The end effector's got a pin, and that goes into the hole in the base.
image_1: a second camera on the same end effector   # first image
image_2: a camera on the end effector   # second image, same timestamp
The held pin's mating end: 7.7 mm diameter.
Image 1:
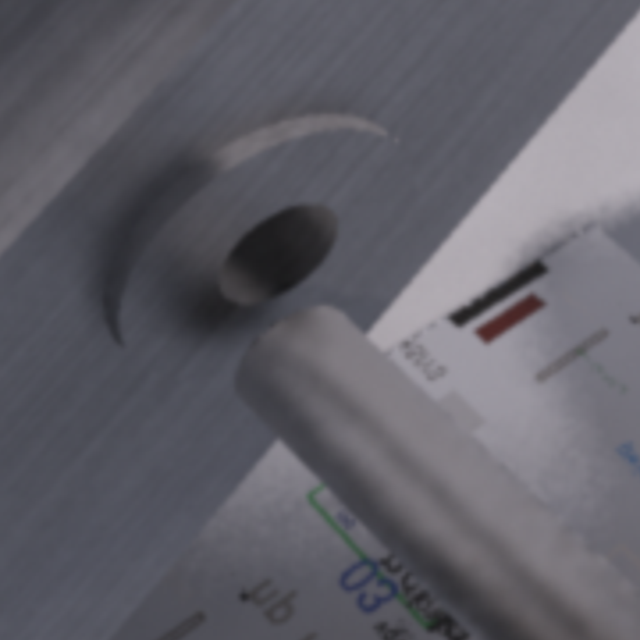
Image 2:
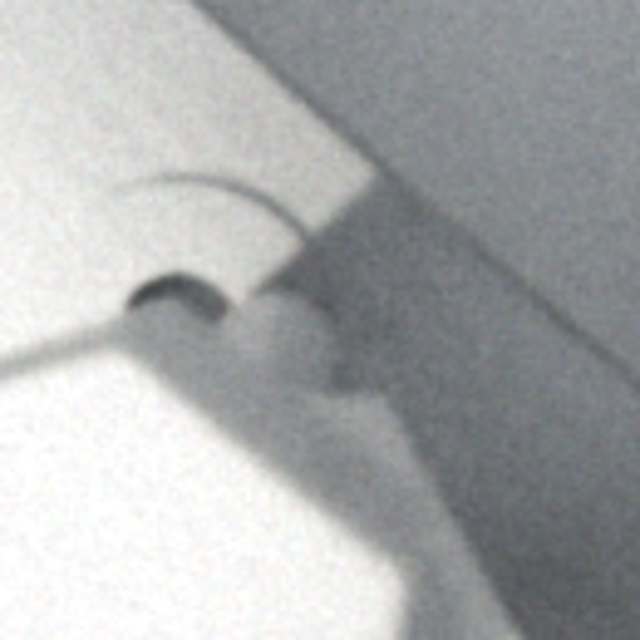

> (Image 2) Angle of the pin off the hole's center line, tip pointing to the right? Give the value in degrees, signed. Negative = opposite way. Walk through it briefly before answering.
Tip at [274, 351]
50 mm back along its center line: [175, 506]
If it were straight, that would be at [225, 516]
The difference has a component of 50.9 px to the left
At about 25.85 px/mm, that's 50.9 / 25.85 = 2.0 mm
Its back end leans asin(2.0 / 50) = 2° that way, so its tip points to the right
Answer: +2

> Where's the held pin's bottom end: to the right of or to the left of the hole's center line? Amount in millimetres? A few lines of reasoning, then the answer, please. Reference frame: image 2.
Tip at [274, 351], hole at [178, 330]
Gap along the axis ≈ 2.8 mm
Pushed straight in, it lands at [276, 346]
Its miss has a component of 98.1 px to the right
Scale that way ≈ 15.87 px/mm
Offset = 98.1 / 15.87 = 6.2 mm
Answer: Right, 6.2 mm

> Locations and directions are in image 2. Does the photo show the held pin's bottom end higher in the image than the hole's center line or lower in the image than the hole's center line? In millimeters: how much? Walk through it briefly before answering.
Tip at [274, 351], hole at [178, 330]
Gap along the axis ≈ 2.8 mm
Pushed straight in, it lands at [276, 346]
Its miss has a component of 13.7 px toward the bottom of the picture
Scale that way ≈ 15.0 px/mm
Offset = 13.7 / 15.0 = 0.9 mm
Answer: Lower, 0.9 mm

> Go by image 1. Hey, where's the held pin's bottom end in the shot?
[286, 350]

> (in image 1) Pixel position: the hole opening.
[281, 253]

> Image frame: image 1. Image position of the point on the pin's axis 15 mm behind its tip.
[428, 488]

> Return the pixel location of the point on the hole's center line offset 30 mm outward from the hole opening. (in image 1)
[582, 556]

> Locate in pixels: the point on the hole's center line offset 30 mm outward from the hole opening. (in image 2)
[128, 402]

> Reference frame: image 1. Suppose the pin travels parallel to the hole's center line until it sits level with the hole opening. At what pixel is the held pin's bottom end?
[263, 325]

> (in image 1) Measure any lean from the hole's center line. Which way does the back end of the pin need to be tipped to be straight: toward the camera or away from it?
The back end needs to be tipped away from the camera.

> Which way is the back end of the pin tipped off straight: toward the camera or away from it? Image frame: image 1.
The back end is tipped toward the camera.

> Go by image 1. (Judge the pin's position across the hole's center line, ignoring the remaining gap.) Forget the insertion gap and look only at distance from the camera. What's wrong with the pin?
Too far from the camera.
